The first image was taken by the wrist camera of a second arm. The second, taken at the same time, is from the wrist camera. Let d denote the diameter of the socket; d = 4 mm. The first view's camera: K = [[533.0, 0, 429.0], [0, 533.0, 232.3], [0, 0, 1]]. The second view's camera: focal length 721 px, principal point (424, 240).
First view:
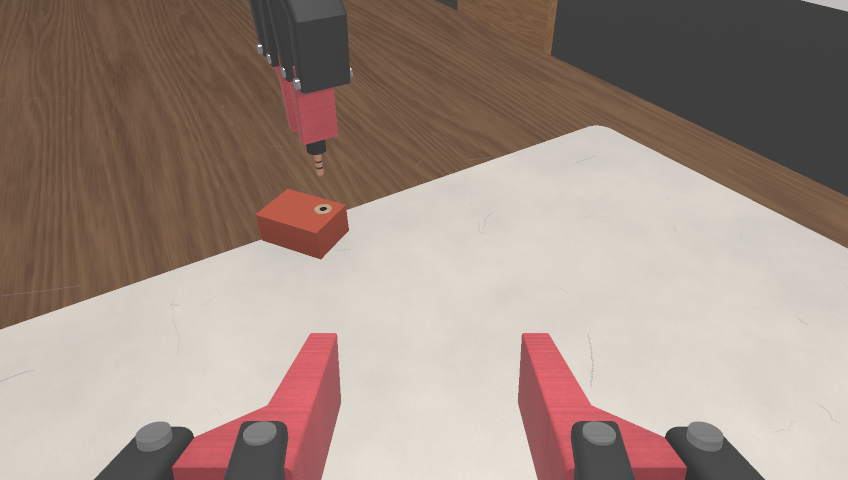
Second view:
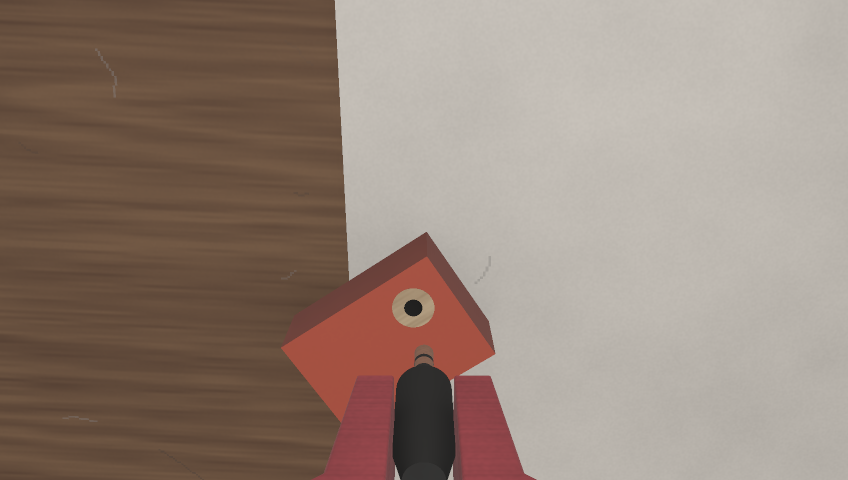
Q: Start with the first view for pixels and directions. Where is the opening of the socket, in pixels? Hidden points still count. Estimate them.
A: (323, 208)

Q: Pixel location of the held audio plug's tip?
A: (320, 174)

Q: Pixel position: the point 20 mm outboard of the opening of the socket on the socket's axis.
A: (318, 176)

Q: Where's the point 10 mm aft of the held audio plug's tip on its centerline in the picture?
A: (317, 157)

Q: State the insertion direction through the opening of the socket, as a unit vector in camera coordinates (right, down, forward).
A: [0.01, 0.79, 0.61]

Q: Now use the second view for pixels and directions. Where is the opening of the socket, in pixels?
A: (413, 307)

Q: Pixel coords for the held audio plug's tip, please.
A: (423, 351)

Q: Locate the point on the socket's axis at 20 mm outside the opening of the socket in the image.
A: (411, 350)

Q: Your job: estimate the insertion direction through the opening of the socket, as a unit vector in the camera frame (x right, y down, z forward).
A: [0.00, -0.31, 0.95]

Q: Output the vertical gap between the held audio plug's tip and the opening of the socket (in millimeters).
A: 22.3

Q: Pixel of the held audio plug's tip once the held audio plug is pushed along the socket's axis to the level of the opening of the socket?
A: (423, 304)

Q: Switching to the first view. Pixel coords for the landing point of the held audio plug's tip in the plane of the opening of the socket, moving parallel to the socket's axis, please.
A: (326, 210)

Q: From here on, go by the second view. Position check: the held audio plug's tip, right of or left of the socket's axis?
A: right

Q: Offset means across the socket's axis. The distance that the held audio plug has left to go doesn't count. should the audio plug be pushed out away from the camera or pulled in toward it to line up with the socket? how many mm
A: pushed out away from the camera, 0.8 mm

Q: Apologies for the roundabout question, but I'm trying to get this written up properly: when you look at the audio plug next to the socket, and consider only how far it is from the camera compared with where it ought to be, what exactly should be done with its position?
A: Move it farther from the camera

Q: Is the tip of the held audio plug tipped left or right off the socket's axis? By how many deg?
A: 0 deg

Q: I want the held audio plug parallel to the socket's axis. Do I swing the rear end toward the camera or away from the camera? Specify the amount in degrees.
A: 0 deg

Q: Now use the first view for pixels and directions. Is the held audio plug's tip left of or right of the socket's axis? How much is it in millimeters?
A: 1.5 mm right

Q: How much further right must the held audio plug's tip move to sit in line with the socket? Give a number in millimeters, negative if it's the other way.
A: -1.5
